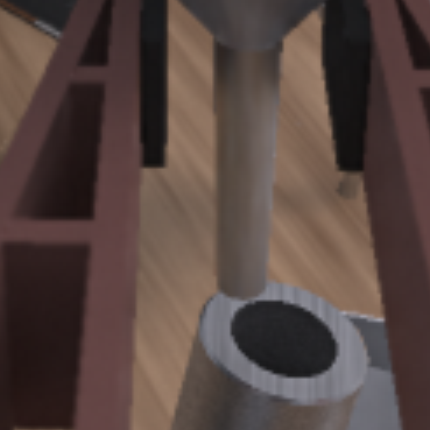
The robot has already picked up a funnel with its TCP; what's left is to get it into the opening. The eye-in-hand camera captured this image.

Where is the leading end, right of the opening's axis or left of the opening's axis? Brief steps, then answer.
Leading end at (241, 282), opening at (283, 337)
Gap along the axis ≈ 6.4 mm
Pushed straight in, it lands at (228, 328)
Its miss has a component of 55.7 px left
Scale that way ≈ 9.68 px/mm
Offset = 55.7 / 9.68 = 5.8 mm
Answer: Left
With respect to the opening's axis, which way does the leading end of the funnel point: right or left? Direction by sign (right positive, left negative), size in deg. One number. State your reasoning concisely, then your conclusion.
Leading end at (241, 282)
30 mm back along its center line: (248, 38)
If it were straight, that would be at (307, 42)
The difference has a component of 57.7 px left
At about 10.75 px/mm, that's 57.7 / 10.75 = 5.4 mm
Its tail end leans asin(5.4 / 30) = 10° that way, so its leading end points right
Answer: 10
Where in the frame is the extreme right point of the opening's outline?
(336, 355)
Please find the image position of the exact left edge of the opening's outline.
(231, 320)
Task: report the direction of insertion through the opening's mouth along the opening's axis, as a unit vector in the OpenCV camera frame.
[-0.14, 0.87, 0.48]
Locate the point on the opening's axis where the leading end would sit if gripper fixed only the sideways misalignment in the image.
(297, 292)
